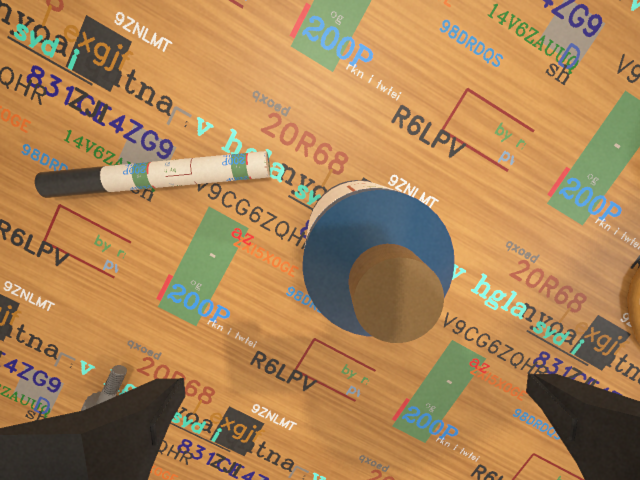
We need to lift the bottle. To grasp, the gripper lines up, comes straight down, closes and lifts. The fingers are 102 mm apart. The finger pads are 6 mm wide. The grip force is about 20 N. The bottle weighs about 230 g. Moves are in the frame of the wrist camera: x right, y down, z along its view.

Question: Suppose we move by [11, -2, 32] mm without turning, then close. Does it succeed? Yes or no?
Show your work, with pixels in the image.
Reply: Open fingertips: [243, 349] and [507, 345]
Their height above the table: 109 mm
Way in: clear.
Between the pads: nothing. They close 9 mm to the side of it.
Answer: No
